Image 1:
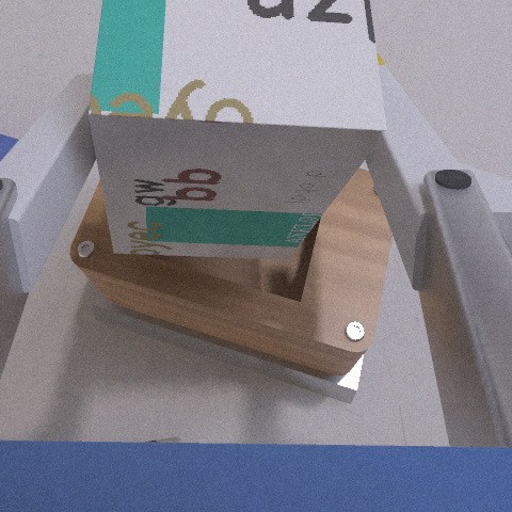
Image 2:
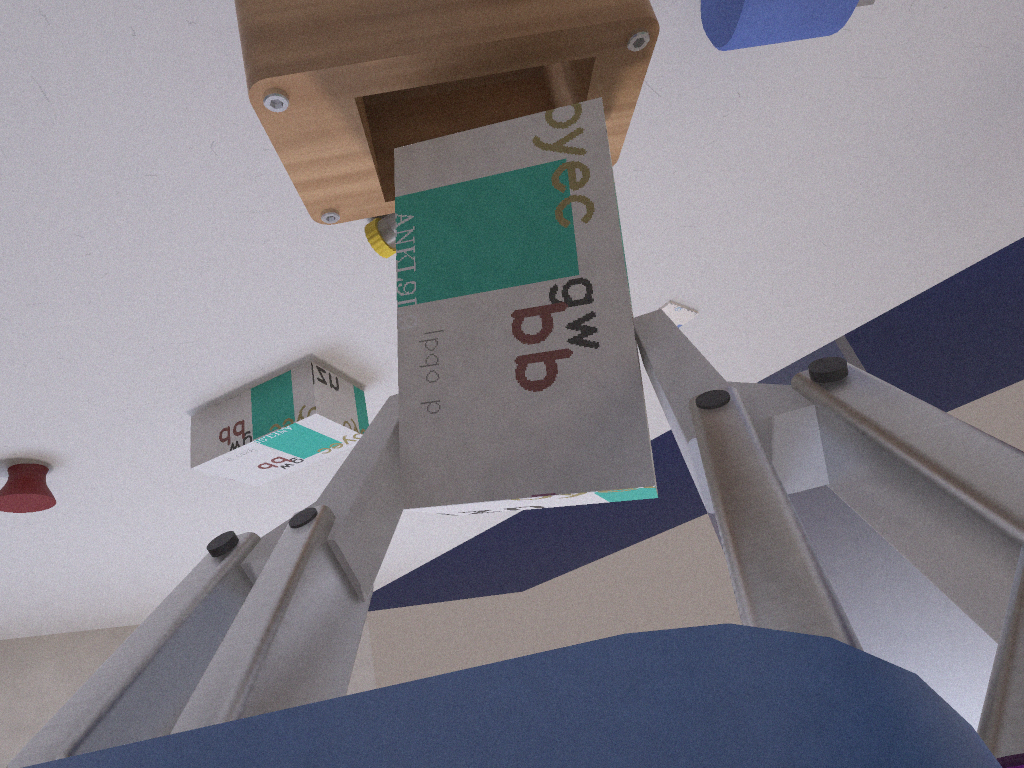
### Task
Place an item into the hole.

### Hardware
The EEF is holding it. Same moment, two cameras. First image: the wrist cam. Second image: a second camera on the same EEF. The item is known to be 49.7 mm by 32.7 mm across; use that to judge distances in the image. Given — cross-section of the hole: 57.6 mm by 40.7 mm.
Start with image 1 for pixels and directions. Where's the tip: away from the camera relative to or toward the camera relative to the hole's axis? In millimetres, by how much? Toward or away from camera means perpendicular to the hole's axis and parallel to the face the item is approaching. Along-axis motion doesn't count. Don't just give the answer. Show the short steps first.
Image 1: tip at (202, 202), hole at (226, 212)
Image 2: tip at (511, 166), hole at (479, 137)
Let g be the gap along the axis, d the offset away from image 1's camera, and s the offset to the right in image 1
s ≈ -6.5 mm
In image 1 it looks 4.1 mm out along the axis: 0.36 g + 0.93 d + 0.04 s = 4.1
In image 2 it looks 8.7 mm out along the axis: 0.78 g + 0.59 d + 0.2 s = 8.7
Solving: g = 13.1 mm, d = -0.4 mm
So: 0.4 mm toward
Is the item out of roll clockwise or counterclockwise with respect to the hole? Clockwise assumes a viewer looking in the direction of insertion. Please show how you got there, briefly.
Across its tip, its midline runs from (118, 198) to (285, 205)
Matched to the hole, that would run from (124, 175) to (282, 229)
So it's rolled about 17° counterclockwise
So: Counterclockwise
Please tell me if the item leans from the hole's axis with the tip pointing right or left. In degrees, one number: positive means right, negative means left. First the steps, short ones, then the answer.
Tip at (202, 202)
50 mm back along its center line: (219, 127)
If it were straight, that would be at (183, 119)
The difference has a component of 34.1 px right
At about 4.39 px/mm, that's 34.1 / 4.39 = 7.8 mm
Its tail end leans asin(7.8 / 50) = 9° that way, so its tip points left
So: -9
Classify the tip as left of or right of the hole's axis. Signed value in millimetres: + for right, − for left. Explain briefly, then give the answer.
Tip at (202, 202), hole at (226, 212)
Gap along the axis ≈ 13.2 mm
Pushed straight in, it lands at (206, 217)
Its miss has a component of 20.5 px left
Scale that way ≈ 3.16 px/mm
Offset = 20.5 / 3.16 = 6.5 mm
So: -6.5
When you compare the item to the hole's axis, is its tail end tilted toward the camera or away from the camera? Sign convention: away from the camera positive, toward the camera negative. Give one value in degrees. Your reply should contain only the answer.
-4
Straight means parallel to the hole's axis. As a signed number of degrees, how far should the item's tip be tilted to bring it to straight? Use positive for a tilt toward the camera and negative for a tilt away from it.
+4°
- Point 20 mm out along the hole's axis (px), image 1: (222, 187)
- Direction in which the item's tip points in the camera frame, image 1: [-0.09, 0.48, 0.87]
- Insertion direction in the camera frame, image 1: [0.08, 0.52, 0.85]
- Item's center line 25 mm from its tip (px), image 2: (518, 254)
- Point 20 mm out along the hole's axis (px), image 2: (496, 200)
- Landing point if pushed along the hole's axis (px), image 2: (499, 124)
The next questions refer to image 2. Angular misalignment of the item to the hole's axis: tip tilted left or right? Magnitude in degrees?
10 degrees right
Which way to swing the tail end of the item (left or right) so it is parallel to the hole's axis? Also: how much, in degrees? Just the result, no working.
10 degrees right
